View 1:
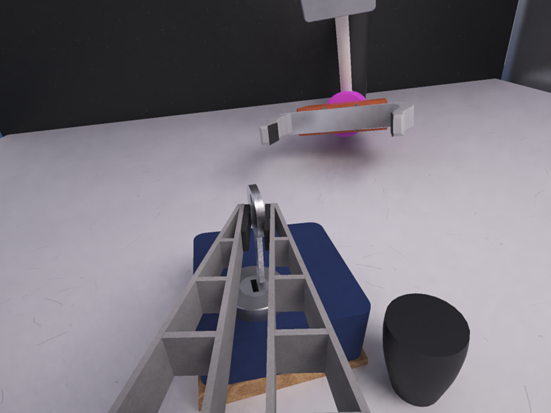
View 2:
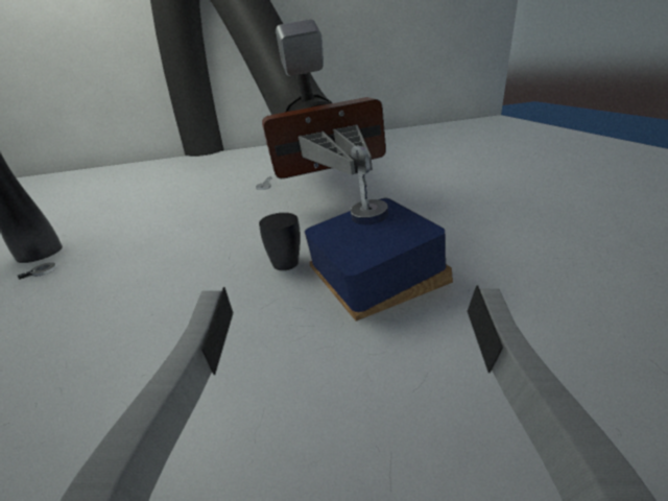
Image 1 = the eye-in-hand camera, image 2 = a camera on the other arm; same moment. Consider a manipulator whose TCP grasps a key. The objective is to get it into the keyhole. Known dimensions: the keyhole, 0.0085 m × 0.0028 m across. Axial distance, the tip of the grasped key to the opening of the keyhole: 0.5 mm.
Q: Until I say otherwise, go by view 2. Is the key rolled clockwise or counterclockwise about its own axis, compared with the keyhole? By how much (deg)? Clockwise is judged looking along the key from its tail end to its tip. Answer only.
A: Counterclockwise, 3 degrees
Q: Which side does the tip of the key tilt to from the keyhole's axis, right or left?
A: Left
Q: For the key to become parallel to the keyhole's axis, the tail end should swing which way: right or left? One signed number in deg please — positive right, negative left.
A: -2
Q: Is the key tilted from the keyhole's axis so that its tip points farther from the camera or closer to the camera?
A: Closer
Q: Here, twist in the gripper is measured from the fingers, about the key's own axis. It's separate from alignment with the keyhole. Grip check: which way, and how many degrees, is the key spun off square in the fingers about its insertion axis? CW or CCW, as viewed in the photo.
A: CCW 15°
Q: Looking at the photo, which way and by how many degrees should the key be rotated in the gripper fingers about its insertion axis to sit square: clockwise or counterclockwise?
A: clockwise, 15°
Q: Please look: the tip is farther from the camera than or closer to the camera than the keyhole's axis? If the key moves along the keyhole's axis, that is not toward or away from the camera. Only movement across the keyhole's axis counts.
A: Closer
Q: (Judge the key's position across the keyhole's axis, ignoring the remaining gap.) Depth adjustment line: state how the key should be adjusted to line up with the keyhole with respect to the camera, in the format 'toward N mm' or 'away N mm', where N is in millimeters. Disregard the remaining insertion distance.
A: away 3.1 mm
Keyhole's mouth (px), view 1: (254, 285)
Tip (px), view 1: (260, 281)
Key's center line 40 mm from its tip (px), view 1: (255, 210)
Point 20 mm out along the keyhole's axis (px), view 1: (254, 251)
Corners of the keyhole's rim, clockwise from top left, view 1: (250, 280), (256, 279), (259, 291), (253, 292)
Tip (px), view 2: (366, 209)
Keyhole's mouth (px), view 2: (368, 207)
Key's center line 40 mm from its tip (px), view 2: (360, 159)
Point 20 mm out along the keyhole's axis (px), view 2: (365, 184)
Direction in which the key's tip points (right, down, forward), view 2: [0.14, 0.87, 0.47]
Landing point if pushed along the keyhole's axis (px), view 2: (366, 209)
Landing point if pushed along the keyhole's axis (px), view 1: (260, 282)
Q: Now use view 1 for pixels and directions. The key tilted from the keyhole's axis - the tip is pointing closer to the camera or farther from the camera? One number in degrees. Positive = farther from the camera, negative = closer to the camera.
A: 3
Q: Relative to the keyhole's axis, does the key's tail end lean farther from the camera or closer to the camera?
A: Closer
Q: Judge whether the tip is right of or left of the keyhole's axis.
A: Right
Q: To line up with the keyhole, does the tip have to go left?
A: Yes
